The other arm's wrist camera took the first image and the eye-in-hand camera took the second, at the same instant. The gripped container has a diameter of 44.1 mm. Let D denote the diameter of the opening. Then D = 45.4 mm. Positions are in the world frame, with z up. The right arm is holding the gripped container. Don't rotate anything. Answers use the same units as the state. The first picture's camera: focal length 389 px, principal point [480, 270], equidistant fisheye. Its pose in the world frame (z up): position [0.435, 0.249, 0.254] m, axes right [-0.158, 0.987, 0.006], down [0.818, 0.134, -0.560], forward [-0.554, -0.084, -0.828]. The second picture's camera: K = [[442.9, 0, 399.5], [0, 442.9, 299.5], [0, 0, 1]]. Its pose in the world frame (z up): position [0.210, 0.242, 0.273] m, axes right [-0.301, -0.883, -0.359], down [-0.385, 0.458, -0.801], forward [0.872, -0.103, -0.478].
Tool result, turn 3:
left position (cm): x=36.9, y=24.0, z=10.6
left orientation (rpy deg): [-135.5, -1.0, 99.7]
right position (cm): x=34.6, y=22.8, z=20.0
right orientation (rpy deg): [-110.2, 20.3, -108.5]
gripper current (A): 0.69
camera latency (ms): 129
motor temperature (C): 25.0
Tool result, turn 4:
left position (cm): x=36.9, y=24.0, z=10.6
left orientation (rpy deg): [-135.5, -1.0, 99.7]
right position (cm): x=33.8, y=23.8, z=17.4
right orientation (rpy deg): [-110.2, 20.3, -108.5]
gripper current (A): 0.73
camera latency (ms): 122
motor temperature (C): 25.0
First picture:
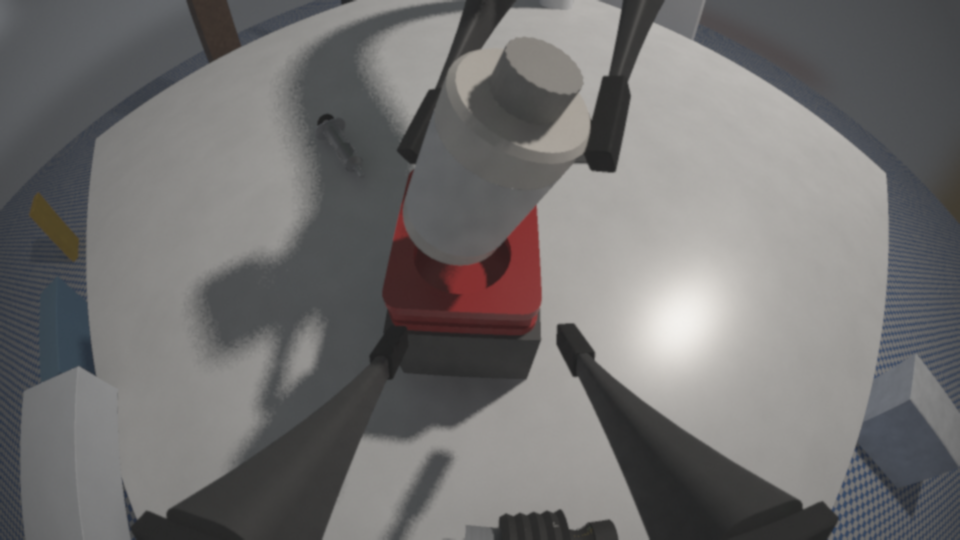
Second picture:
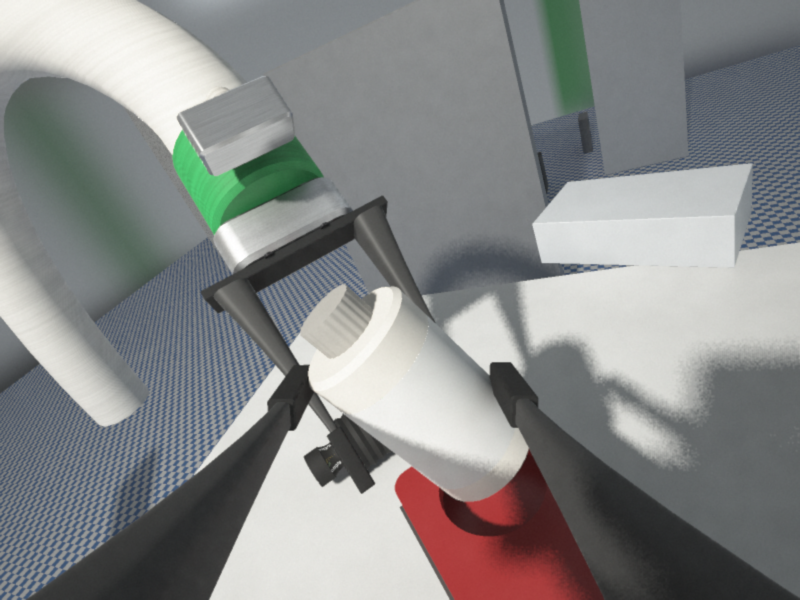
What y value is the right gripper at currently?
23.8

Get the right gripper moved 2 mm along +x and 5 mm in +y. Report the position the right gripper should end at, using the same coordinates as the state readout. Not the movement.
x=34.0, y=24.3, z=17.4
